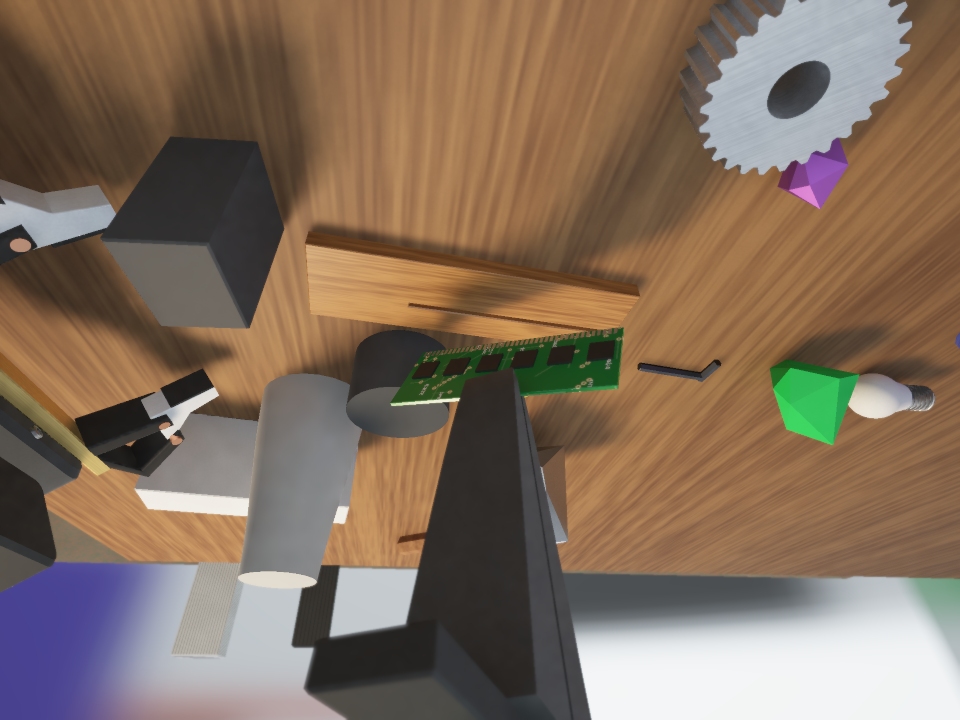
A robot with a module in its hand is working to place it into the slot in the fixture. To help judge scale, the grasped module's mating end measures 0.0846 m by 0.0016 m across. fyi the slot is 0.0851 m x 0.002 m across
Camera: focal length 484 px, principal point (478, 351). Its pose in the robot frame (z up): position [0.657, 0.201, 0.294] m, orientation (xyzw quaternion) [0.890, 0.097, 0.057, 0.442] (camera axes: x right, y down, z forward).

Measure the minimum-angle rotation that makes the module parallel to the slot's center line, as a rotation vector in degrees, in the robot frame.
[12, 21, 0]
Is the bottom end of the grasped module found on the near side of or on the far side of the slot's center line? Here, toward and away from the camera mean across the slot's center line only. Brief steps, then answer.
Leading end at (515, 342), slot at (508, 319)
Gap along the axis ≈ 17.0 mm
Pushed straight in, it lands at (512, 310)
Its miss has a component of 8.3 px to the near side
Scale that way ≈ 1.55 px/mm
Offset = 8.3 / 1.55 = 5.4 mm
So: Near side
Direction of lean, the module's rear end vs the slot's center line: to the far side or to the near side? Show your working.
Leading end at (515, 342)
10 mm back along its center line: (509, 356)
If it were straight, that would be at (516, 362)
The difference has a component of 4.7 px to the near side
At about 1.52 px/mm, that's 4.7 / 1.52 = 3.1 mm
Its rear end leans asin(3.1 / 10) = 18° that way, so its leading end points to the far side
So: Near side
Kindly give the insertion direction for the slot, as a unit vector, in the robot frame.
[0.00, 0.00, -1.00]
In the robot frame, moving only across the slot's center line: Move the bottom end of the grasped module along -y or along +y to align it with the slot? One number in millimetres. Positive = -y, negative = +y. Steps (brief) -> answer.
Move right ≈ -2.1 mm, along [0.95, 0.32, 0.00]
Move to the far side ≈ 5.3 mm, along [0.32, -0.95, 0.00]
y: -2.1 × 0.32 + 5.3 × -0.95 = -5.7 mm
So: 5.7
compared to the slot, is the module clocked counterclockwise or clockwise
counterclockwise
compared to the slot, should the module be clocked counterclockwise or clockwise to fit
clockwise
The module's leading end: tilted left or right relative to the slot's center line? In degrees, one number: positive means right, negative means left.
16
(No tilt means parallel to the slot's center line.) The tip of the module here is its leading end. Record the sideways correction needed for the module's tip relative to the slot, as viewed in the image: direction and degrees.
Left, 16°
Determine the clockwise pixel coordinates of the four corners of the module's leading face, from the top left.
(427, 351), (617, 327), (618, 330), (429, 354)
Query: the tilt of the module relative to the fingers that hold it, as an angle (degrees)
17
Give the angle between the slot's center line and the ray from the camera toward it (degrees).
49
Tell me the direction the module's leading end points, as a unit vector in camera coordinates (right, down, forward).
[0.29, -0.57, 0.77]
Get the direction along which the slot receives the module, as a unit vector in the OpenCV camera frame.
[-0.02, -0.80, 0.60]
